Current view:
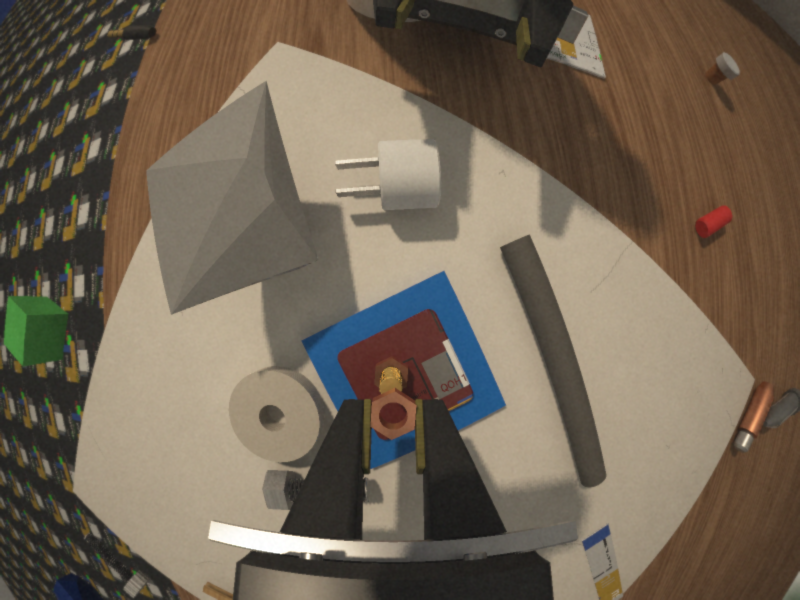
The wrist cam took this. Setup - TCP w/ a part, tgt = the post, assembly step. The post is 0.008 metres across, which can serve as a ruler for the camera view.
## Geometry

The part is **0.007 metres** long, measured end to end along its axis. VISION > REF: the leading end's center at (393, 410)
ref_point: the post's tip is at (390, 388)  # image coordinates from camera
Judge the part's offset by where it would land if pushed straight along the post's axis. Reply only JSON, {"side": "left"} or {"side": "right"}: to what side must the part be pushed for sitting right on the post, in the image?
{"side": "left"}
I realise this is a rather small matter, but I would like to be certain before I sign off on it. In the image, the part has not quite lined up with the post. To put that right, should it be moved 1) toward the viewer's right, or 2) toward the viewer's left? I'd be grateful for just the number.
2
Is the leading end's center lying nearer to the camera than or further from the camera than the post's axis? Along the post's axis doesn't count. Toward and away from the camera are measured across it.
Further
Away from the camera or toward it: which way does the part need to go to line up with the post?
toward
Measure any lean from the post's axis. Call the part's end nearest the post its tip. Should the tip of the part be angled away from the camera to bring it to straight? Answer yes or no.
no
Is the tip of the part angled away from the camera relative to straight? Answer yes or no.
yes
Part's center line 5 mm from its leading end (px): (393, 414)
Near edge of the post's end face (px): (391, 377)
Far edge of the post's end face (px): (390, 399)
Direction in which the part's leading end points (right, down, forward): [0.00, 0.07, 1.00]
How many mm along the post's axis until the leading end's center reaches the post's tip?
Unclear when looking along the axis: about 6 to 19 mm. A side view would help.
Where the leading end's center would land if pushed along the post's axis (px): (393, 400)
